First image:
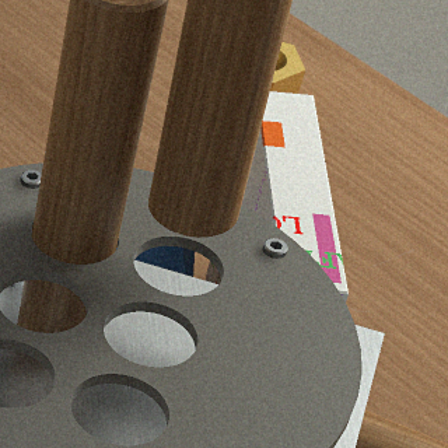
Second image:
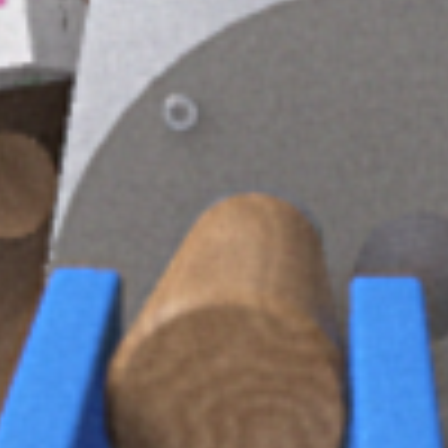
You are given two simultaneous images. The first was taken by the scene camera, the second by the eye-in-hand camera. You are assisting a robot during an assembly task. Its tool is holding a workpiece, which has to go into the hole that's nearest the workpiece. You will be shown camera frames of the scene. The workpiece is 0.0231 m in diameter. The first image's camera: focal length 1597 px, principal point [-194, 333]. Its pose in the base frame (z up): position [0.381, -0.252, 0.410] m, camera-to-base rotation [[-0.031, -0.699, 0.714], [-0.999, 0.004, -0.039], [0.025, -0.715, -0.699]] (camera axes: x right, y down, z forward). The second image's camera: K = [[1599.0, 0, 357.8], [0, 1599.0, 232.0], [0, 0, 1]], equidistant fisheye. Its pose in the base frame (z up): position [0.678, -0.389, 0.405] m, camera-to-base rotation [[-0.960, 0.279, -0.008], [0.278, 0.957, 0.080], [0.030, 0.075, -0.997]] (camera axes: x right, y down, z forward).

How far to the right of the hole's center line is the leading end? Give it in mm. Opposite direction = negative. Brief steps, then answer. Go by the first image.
Leading end at [192, 211], hole at [178, 265]
Gap along the axis ≈ 18.8 mm
Pushed straight in, it lands at [178, 265]
Its miss has a component of 0.2 px right
Scale that way ≈ 3.84 px/mm
Offset = 0.2 / 3.84 = 0.1 mm
Answer: +0.1

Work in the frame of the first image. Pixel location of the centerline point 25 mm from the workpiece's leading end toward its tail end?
[209, 134]

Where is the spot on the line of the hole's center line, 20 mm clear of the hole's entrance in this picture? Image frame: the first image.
[193, 207]

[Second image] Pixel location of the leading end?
[253, 263]

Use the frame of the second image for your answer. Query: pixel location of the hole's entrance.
[257, 253]

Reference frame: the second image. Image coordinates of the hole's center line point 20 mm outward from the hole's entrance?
[253, 264]

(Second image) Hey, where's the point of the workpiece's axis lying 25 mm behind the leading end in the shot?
[250, 283]

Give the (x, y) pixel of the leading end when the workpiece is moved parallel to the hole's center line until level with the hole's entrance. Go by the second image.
[257, 253]

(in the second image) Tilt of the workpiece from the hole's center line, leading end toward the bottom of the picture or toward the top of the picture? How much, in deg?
up, 1°

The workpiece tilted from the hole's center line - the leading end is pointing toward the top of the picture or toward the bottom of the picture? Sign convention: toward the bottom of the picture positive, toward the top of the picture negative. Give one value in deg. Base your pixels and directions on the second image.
-1

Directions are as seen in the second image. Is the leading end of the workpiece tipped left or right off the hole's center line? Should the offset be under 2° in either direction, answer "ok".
ok
